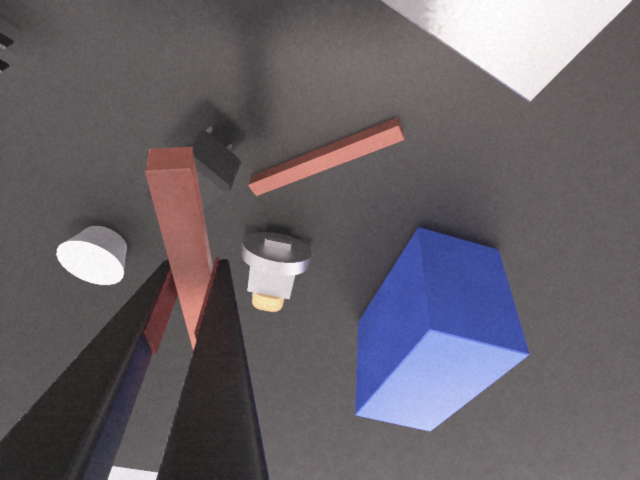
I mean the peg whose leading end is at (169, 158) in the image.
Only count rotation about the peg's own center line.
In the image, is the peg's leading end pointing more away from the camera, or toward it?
Toward

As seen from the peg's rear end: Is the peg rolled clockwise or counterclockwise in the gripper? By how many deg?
Clockwise, 11.4°

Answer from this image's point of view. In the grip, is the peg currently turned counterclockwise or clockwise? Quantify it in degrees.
Counterclockwise, 11.4°
